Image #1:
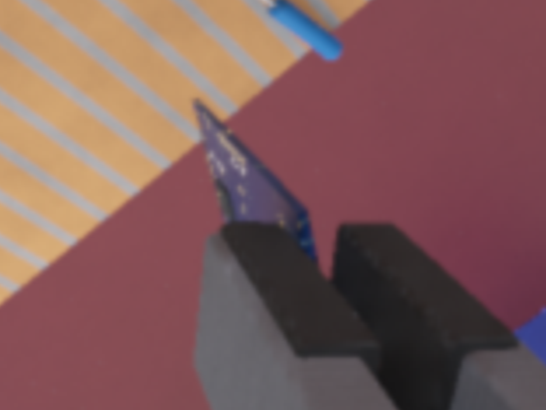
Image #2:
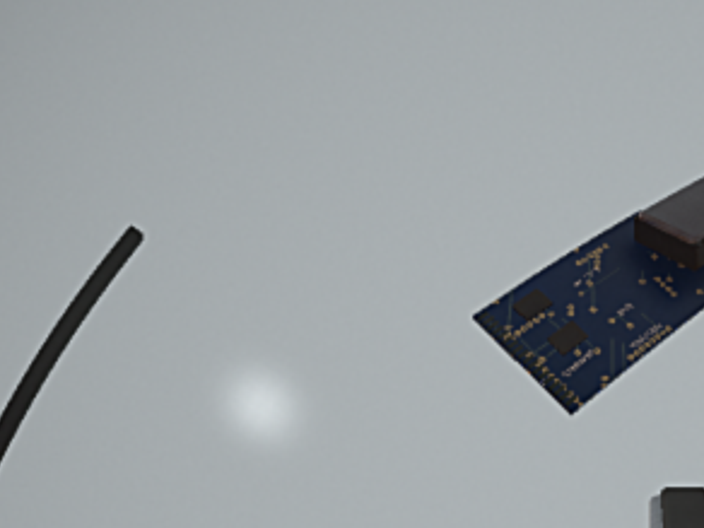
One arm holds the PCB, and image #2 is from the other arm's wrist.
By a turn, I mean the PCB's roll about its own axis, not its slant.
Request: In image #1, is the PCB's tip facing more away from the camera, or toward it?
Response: Away

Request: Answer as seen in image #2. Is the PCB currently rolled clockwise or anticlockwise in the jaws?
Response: Clockwise

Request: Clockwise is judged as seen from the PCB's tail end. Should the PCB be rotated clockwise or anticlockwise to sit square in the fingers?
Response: Clockwise
